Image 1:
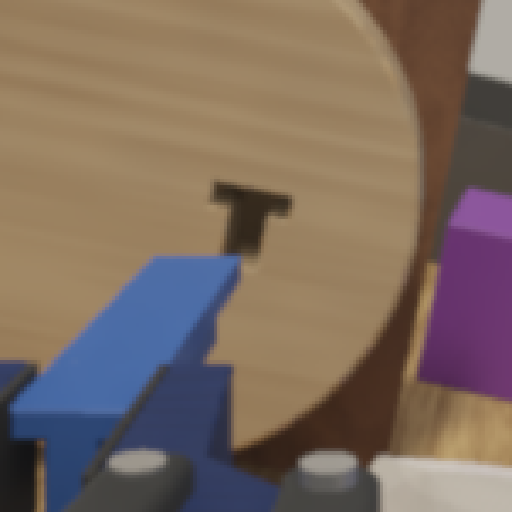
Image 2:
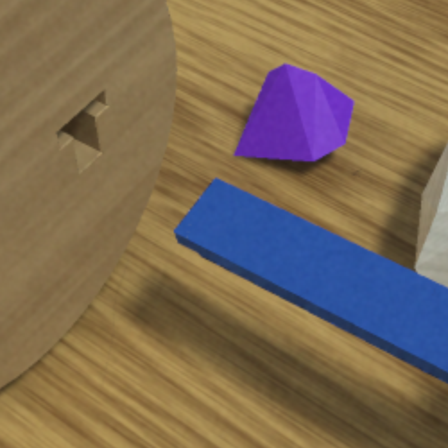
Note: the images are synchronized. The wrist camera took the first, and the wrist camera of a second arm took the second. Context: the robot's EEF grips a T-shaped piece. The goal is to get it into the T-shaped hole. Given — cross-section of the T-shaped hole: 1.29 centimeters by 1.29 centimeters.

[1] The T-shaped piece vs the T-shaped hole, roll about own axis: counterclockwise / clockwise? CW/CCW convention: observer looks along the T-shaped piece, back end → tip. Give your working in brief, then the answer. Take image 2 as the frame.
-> Across its tip, its midline runs from (180, 248) to (219, 199)
Matched to the T-shaped hole, that would run from (179, 244) to (220, 203)
So it's rolled about 11° counterclockwise
Final answer: counterclockwise
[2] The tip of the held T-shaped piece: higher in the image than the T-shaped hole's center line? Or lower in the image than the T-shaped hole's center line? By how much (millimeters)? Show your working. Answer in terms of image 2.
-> Tip at (200, 223), T-shaped hole at (86, 137)
Gap along the axis ≈ 26.5 mm
Pushed straight in, it lands at (82, 163)
Its miss has a component of 24.8 px down in the image
Scale that way ≈ 5.58 px/mm
Offset = 24.8 / 5.58 = 4.4 mm
Final answer: lower, 4.4 mm
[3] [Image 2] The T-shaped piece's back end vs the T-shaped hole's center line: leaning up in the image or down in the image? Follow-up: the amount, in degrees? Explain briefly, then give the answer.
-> Tip at (200, 223)
30 mm back along its center line: (351, 299)
If it were straight, that would be at (351, 301)
The difference has a component of 2.0 px up in the image
At about 6.3 px/mm, that's 2.0 / 6.3 = 0.3 mm
Its back end leans asin(0.3 / 30) = 1° that way, so its tip points down in the image
Final answer: up, 1°
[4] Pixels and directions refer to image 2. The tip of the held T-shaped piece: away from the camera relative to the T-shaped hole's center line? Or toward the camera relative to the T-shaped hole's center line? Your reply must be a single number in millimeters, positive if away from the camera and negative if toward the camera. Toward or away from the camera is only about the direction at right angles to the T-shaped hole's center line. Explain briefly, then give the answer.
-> Image 2: tip at (200, 223), T-shaped hole at (86, 137)
Image 1: tip at (198, 298), T-shaped hole at (245, 228)
Let g be the gap along the axis, d the offset away from image 2's camera, and s the offset downward in image 2
s ≈ 4.4 mm
In image 2 it looks 23.9 mm out along the axis: 0.85 g + 0.53 d - 0.01 s = 23.9
In image 1 it looks 0.1 mm across the axis (right is positive): 0.85 d - 0.53 s = 0.1
Solving: g = 26.4 mm, d = 2.9 mm
Final answer: 2.9
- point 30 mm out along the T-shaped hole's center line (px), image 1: (214, 273)
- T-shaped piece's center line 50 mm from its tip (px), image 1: (118, 408)
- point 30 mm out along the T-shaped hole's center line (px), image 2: (222, 205)
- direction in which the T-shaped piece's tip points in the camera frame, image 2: [-0.77, -0.36, 0.52]
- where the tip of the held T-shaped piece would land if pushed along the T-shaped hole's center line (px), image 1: (227, 255)
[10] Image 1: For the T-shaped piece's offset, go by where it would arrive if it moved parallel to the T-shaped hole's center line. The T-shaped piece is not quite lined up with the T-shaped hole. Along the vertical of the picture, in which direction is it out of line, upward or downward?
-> Downward
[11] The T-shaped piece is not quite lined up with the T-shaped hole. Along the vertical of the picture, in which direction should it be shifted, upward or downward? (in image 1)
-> Upward
